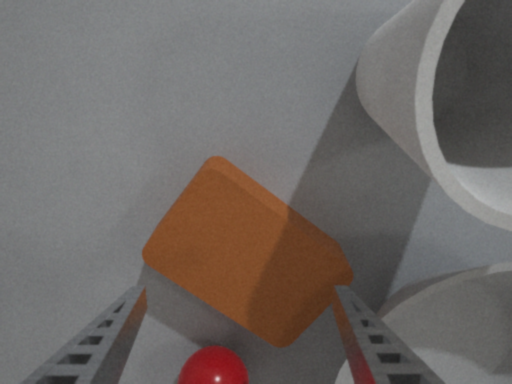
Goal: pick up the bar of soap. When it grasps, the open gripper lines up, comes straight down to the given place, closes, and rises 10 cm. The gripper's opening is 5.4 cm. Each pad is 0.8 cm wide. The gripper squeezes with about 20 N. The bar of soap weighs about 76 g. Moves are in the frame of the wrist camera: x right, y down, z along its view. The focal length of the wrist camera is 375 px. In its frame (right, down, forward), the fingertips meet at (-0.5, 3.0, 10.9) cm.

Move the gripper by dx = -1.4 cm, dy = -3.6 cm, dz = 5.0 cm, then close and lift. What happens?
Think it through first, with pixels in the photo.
Open fingertips: (148, 178) and (276, 178)
Their height above the table: 1.1 cm
Way in: clear.
The fingers overlap it by 1.2 cm from their tips.
They meet a corner or a slope.
That's too steep for friction to hold.
Answer: It slips out as the fingers close.

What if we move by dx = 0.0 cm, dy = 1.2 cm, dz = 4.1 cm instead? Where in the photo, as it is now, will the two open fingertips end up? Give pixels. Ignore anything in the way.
(176, 298) and (311, 298)

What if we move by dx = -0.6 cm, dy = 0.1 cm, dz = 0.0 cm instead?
(124, 301) and (310, 301)

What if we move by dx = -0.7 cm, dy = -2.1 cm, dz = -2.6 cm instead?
(80, 234) and (326, 234)

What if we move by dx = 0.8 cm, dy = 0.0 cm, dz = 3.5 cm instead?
(193, 271) and (334, 271)

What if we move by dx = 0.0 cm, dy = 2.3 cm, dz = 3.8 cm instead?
(174, 328) and (313, 327)

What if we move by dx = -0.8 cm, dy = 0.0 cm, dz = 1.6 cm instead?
(136, 283) and (299, 283)
